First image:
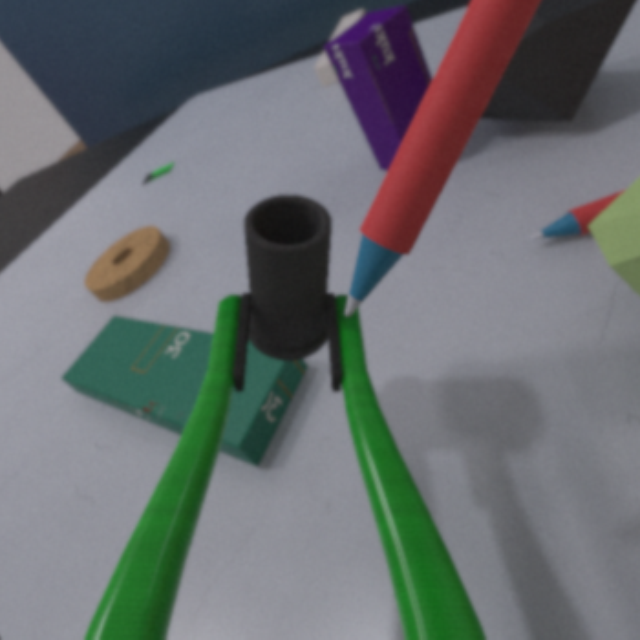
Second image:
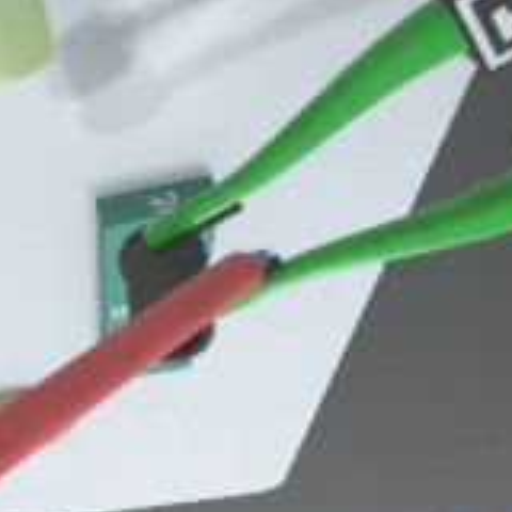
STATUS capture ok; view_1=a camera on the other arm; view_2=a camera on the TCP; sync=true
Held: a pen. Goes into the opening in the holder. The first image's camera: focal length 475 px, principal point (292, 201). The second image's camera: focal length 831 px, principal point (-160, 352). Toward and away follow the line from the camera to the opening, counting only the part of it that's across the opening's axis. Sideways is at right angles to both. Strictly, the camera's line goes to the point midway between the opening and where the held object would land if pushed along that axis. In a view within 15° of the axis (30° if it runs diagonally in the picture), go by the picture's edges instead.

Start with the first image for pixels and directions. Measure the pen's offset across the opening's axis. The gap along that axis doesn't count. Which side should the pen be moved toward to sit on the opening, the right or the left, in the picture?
left
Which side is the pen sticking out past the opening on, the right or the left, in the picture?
right
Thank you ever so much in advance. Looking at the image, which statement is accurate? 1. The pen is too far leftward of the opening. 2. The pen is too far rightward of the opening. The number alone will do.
2
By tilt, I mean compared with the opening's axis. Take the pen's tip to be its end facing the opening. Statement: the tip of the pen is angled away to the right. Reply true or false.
false
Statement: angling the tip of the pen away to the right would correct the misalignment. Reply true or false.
true
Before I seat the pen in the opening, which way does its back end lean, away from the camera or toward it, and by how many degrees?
Away from the camera, by 27 degrees.
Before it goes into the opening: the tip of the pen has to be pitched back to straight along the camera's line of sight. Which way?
Away from the lens
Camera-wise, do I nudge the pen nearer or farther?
farther
